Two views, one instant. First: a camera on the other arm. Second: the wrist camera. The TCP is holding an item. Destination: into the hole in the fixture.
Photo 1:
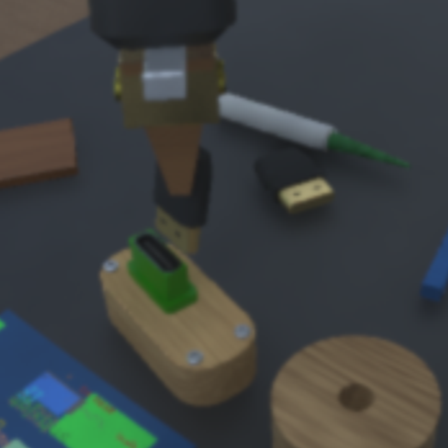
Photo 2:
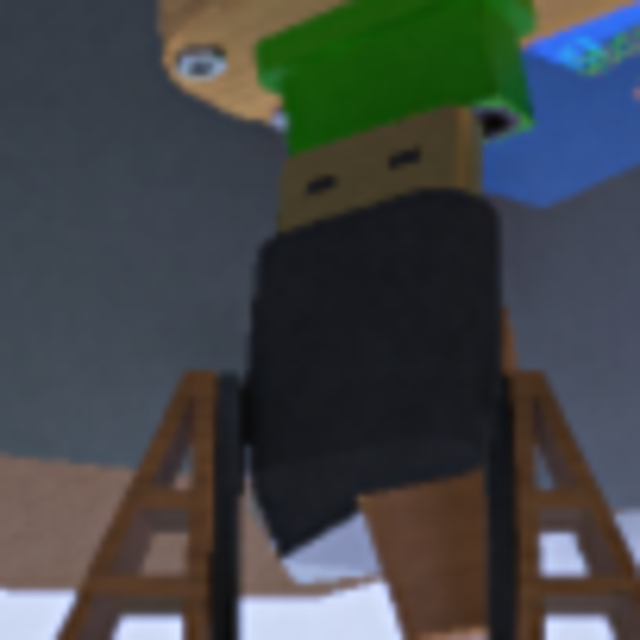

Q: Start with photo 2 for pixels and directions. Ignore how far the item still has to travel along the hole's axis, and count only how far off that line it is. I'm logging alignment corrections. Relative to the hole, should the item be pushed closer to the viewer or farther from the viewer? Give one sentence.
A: It should be pushed farther from the viewer.
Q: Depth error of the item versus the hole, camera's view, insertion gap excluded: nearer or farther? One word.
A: nearer
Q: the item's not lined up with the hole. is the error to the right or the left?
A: to the left
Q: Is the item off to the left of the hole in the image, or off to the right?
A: It's off to the left.
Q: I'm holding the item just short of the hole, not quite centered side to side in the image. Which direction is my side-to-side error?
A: Leftward.
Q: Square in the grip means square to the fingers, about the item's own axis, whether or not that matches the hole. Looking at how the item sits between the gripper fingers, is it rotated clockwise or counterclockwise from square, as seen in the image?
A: Counterclockwise
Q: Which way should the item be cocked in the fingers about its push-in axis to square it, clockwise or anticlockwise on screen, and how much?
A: clockwise, 32°
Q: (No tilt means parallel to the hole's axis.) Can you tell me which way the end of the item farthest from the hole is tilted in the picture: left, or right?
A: Left
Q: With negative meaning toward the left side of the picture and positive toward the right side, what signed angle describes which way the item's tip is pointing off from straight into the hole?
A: +9°
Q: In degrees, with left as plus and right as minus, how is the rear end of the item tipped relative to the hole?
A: +9°
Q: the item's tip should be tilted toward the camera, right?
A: yes
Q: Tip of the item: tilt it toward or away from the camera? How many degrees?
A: Toward, 12°
